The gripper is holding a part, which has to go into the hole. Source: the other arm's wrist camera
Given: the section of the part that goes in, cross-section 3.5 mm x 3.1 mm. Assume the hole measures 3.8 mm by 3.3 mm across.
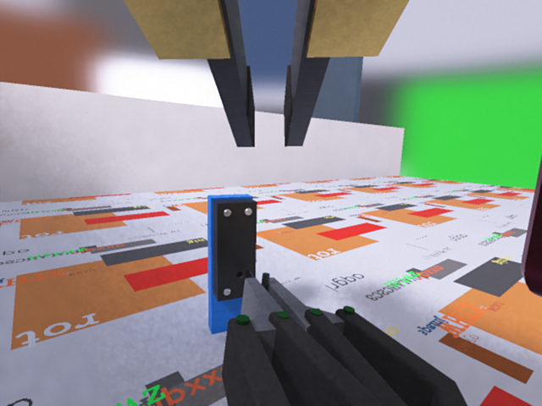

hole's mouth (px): [240, 274]
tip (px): [247, 272]
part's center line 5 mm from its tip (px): [249, 275]
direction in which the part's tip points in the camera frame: [-0.26, -0.14, 0.95]
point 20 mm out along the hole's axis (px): [251, 289]
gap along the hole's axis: 4 mm
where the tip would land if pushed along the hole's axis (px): [245, 269]

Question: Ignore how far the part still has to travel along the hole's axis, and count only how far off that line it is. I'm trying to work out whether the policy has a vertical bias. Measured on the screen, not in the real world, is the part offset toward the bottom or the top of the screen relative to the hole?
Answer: Top

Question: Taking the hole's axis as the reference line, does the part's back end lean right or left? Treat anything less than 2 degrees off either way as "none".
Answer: left

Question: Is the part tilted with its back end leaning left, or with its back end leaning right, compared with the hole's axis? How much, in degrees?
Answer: 7.2 degrees left

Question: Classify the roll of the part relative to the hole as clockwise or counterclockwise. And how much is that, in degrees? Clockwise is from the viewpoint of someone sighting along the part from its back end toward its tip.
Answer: Unclear from this view: probably between 15.0 degrees clockwise and 26.0 degrees counterclockwise. A closer look or another angle would help.

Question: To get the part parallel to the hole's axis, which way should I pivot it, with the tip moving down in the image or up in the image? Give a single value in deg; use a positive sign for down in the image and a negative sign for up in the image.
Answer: -2.8

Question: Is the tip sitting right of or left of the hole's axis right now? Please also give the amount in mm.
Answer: 3 mm right
